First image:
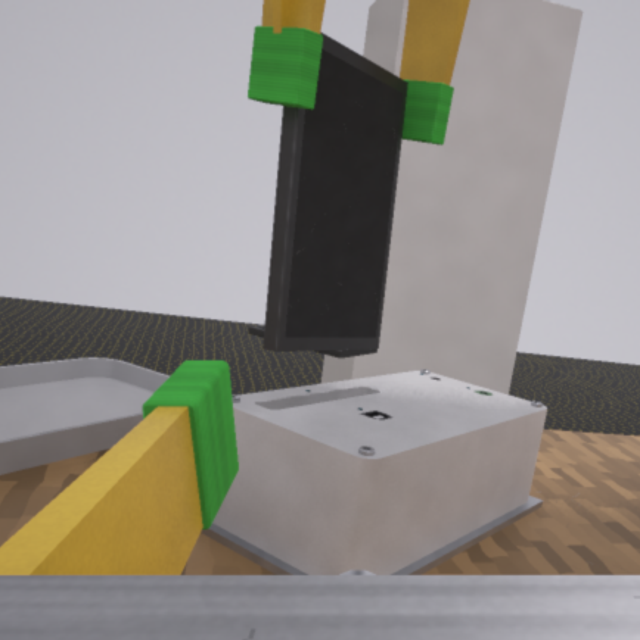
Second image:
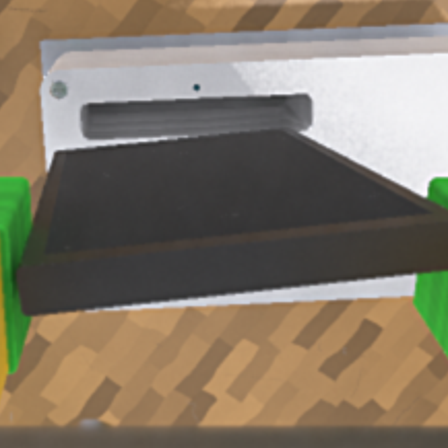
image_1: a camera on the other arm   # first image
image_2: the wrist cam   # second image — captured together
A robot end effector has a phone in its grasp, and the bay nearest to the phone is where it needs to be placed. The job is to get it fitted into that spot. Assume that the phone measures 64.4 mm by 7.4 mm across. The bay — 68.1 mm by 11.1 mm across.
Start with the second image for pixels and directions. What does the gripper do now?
Swing the phone's rear end 2° left and 4° down in the image, pivoting on its tip. Turn it 3° clockwise, as seen from its rear end. Shift the phone 8 mm right and 5 mm up in the image. Then slide it straight in.
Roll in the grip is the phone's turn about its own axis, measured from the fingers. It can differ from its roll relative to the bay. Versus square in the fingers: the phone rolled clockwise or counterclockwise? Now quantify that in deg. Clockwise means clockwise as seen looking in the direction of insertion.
Counterclockwise, 5°
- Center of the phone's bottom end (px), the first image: [326, 348]
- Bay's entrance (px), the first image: [323, 396]
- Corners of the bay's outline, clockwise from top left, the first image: [251, 402], [364, 385], [383, 391], [272, 410]
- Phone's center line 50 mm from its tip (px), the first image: [338, 219]
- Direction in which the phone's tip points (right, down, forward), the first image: [-0.12, 0.98, 0.16]
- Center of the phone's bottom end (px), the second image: [174, 152]
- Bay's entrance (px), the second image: [197, 117]
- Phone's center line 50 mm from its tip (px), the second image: [197, 187]
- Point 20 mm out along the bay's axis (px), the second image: [203, 131]
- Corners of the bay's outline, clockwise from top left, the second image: [79, 103], [313, 93], [312, 130], [82, 140]
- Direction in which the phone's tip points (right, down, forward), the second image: [-0.07, -0.23, 0.97]
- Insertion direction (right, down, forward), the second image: [-0.03, -0.31, 0.95]
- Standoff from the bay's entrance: 22 mm
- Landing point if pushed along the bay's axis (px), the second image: [170, 135]
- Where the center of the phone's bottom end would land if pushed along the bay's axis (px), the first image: [319, 402]
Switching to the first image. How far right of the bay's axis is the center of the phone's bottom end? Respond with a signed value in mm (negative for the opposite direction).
-1
